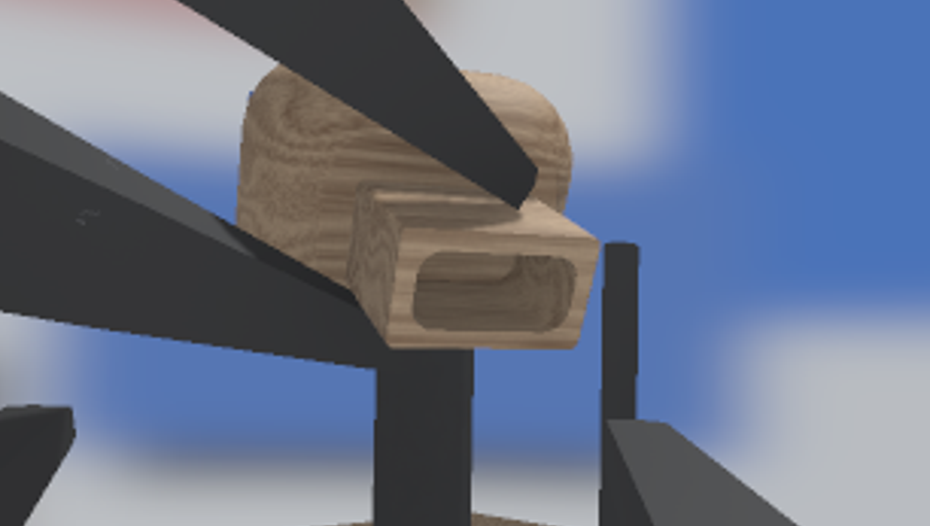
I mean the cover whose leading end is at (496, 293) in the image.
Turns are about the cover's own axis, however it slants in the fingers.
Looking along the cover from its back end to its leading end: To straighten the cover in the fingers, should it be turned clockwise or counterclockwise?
Counterclockwise
